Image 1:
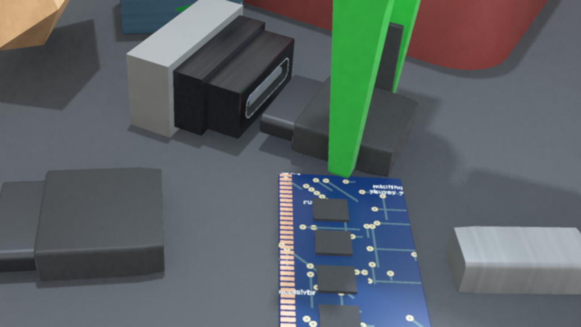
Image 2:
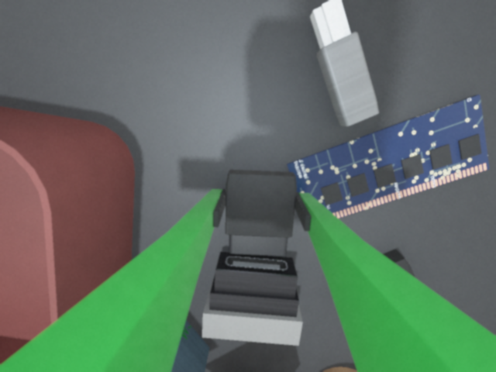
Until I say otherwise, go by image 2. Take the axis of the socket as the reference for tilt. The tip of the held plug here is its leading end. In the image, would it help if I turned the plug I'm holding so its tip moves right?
No
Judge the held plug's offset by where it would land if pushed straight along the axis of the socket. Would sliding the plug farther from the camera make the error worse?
Yes
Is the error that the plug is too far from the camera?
Yes
